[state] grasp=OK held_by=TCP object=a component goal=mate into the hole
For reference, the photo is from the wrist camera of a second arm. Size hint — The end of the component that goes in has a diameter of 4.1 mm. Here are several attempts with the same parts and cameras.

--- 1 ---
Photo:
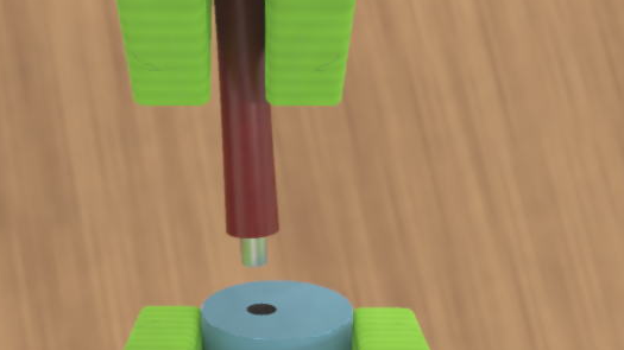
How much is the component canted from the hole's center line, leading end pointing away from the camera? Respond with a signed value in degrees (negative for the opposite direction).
0

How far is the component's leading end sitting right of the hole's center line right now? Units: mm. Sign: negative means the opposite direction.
-1.1

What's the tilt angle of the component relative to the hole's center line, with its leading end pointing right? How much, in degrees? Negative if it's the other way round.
3

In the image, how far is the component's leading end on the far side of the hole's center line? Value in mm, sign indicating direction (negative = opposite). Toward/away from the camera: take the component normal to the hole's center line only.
-0.1

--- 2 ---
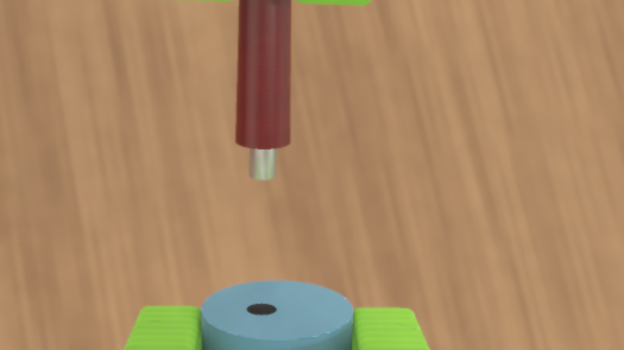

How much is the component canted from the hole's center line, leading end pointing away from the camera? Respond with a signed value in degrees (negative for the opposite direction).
3

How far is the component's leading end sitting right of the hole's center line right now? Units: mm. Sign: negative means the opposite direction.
0.1

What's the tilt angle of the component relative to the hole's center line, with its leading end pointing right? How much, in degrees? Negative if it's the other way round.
-1

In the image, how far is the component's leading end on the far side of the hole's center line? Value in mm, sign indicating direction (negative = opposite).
0.3

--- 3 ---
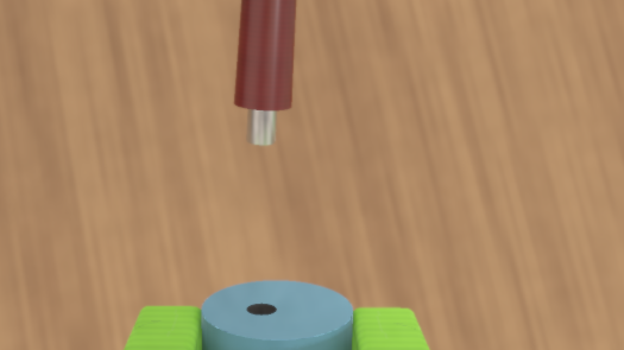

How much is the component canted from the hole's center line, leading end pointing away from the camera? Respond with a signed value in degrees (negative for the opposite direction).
0

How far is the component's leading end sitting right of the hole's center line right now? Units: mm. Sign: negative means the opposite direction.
-0.2

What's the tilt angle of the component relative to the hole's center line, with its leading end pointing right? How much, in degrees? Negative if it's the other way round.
-3

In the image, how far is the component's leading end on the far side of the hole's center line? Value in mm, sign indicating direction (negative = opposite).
-3.6

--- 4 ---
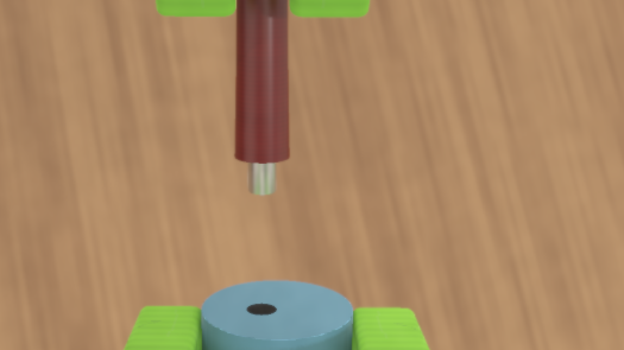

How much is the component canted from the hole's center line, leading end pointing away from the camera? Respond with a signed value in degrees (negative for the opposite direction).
0

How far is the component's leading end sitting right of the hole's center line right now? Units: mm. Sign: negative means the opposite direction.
0.0

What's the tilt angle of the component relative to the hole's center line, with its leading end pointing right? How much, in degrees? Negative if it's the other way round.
0

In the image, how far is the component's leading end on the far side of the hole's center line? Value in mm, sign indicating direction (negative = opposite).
0.0

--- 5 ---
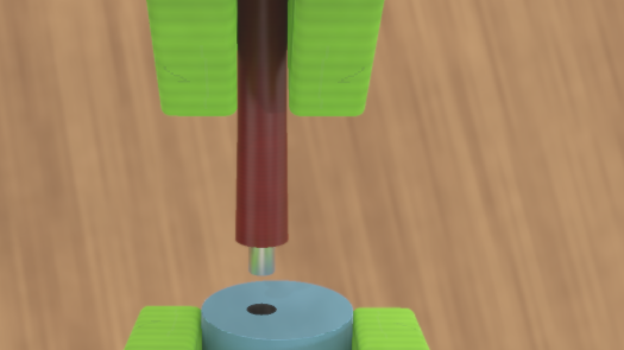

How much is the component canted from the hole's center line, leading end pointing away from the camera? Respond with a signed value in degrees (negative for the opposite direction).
0

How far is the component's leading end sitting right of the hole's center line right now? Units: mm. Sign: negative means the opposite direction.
0.0

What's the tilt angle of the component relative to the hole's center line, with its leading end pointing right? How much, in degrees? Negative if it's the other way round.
0

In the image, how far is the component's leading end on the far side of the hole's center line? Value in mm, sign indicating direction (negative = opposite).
0.0

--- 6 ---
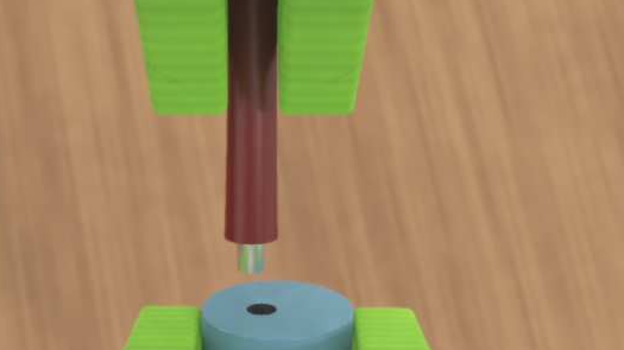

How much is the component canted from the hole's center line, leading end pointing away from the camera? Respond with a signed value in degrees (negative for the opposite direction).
-2

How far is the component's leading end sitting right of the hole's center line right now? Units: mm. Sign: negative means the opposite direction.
-1.6

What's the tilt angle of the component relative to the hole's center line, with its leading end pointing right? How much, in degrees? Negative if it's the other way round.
0

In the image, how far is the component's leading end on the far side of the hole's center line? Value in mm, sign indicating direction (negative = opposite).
-0.5

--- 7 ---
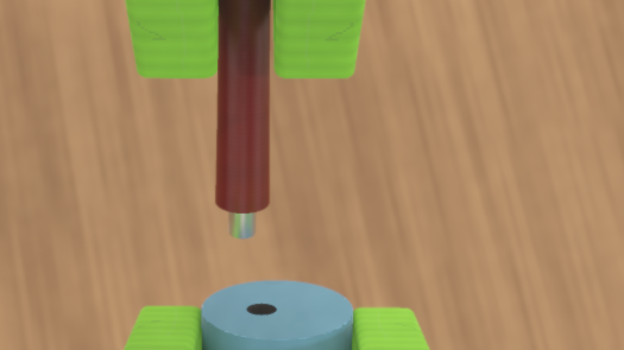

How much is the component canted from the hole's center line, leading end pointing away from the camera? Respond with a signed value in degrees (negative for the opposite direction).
9

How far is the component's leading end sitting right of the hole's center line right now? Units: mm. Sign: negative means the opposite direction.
-2.9

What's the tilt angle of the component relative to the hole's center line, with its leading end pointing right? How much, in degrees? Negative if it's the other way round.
-1

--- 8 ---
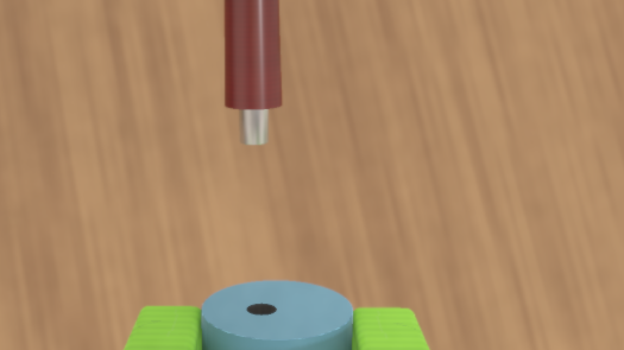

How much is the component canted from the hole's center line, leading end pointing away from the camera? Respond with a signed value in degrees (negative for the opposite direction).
-1

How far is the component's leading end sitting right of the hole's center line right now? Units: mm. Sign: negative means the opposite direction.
-1.1

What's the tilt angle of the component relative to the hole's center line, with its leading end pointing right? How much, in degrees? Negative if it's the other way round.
1

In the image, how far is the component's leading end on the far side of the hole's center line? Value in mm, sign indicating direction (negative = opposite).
-3.2
